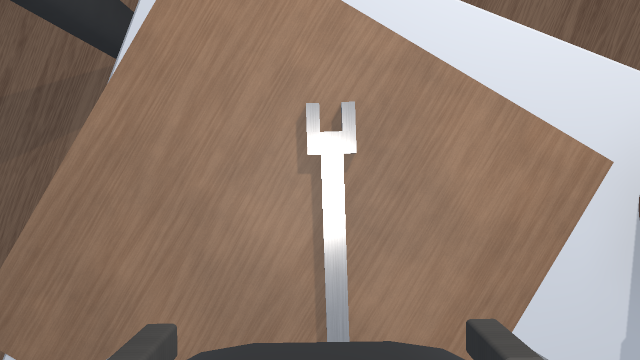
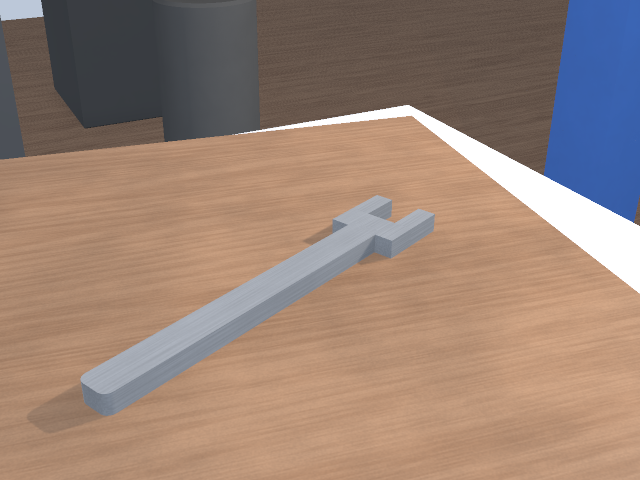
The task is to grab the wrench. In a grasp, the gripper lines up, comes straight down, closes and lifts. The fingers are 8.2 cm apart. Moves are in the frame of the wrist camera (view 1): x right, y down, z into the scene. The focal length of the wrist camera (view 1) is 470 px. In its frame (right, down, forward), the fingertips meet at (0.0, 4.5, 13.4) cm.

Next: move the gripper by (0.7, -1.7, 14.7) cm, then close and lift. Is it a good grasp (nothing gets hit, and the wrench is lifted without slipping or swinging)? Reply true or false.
false

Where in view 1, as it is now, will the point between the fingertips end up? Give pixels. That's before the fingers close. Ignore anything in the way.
(332, 226)

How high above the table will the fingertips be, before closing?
1.7 cm

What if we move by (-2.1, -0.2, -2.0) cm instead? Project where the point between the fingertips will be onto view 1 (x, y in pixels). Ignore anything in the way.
(236, 358)

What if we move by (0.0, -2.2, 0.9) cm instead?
(321, 257)
